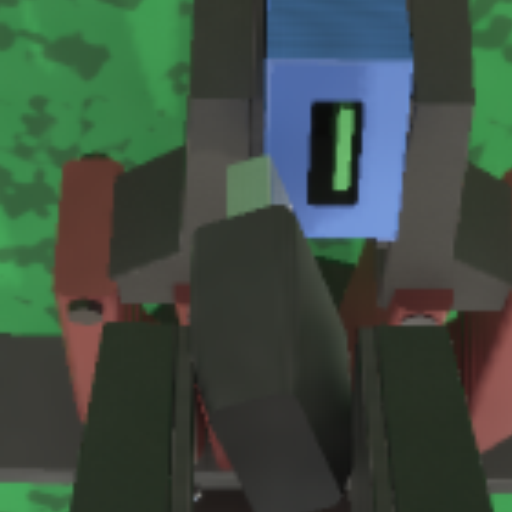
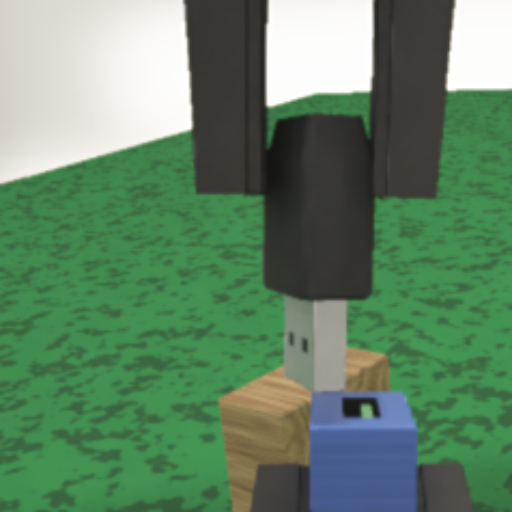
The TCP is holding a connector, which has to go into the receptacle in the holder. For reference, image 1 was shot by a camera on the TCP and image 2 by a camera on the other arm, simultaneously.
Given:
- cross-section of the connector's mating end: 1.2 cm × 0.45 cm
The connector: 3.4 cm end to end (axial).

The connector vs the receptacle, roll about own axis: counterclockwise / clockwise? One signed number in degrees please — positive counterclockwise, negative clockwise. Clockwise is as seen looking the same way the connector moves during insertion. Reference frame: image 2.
21

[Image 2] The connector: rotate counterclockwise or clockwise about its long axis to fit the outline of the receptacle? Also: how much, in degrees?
21° clockwise

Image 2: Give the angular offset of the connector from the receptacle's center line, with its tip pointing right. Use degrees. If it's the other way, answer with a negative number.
-1

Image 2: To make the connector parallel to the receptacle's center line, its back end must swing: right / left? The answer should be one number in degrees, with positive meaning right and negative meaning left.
-1

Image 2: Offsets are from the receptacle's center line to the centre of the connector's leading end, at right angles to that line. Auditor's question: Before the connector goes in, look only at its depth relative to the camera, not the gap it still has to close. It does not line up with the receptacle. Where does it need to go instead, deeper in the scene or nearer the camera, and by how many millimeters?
Deeper in the scene, 3.6 mm

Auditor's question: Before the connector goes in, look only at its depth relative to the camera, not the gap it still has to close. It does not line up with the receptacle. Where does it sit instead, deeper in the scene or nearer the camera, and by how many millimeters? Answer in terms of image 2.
Nearer the camera, 3.6 mm

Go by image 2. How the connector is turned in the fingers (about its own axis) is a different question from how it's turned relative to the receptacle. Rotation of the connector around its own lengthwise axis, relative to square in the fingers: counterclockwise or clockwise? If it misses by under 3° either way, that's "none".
counterclockwise
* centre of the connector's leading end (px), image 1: [268, 206]
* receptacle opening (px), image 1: [335, 154]
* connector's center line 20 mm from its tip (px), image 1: [272, 343]
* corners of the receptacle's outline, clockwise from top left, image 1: [311, 99], [365, 100], [357, 206], [306, 205]
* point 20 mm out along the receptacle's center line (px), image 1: [341, 285]
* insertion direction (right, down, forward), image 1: [0.01, -0.60, 0.80]
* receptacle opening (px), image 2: [360, 407]
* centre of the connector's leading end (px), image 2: [313, 384]
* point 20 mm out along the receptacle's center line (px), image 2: [361, 260]
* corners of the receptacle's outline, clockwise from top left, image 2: [341, 397], [376, 397], [381, 418], [343, 418]
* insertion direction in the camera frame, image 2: [0.00, 0.98, 0.22]
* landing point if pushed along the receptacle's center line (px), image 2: [313, 413]
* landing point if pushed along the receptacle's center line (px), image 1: [268, 182]
